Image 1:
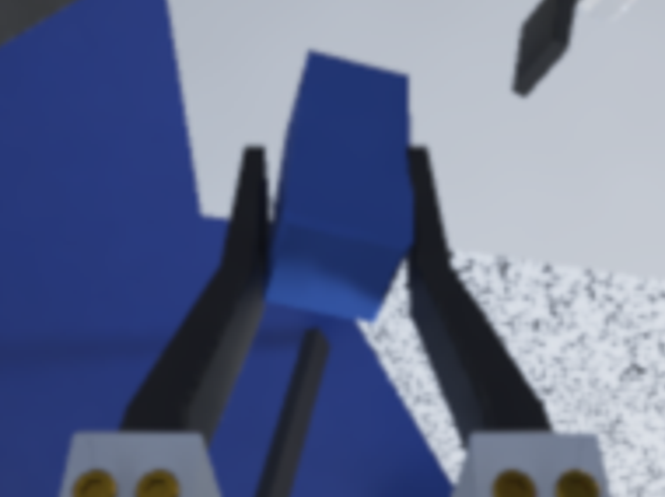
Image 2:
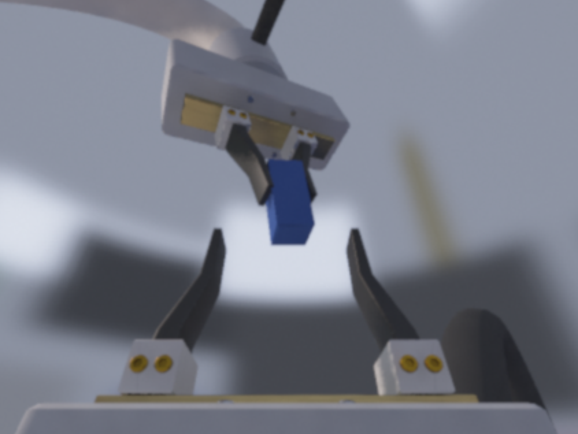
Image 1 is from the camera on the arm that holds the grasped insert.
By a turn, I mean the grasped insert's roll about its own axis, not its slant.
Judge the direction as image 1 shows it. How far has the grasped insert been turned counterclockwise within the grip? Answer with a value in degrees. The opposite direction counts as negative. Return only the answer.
-14.7
